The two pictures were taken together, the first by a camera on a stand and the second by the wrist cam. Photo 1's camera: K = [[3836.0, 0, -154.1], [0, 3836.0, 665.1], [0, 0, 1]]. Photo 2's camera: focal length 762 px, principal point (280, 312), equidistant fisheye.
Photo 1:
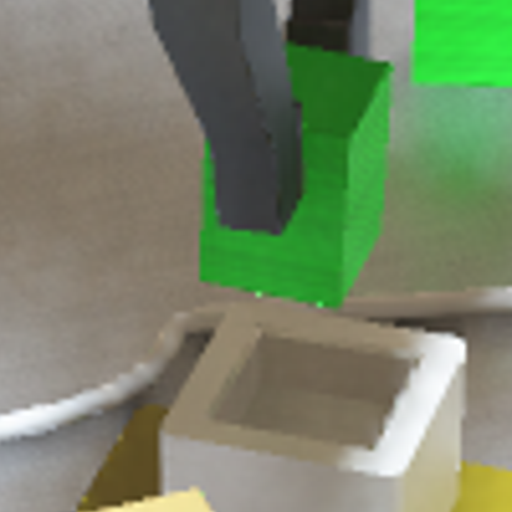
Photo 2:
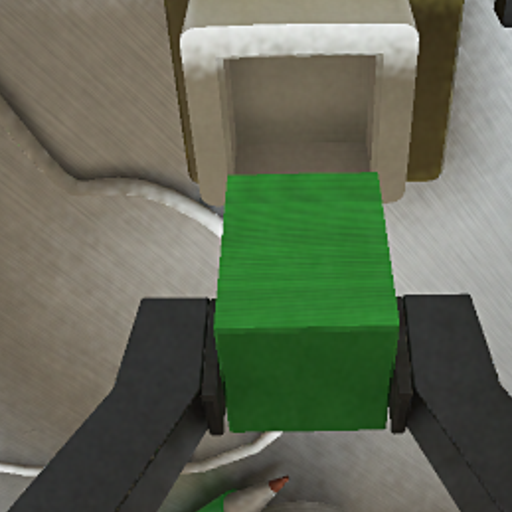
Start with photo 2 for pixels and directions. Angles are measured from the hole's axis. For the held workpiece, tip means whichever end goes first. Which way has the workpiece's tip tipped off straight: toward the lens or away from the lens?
Away from the lens, by 2°.
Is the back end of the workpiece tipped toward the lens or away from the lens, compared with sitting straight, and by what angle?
Toward the lens, 2°
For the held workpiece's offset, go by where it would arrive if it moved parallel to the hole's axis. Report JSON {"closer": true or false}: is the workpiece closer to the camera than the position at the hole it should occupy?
{"closer": false}
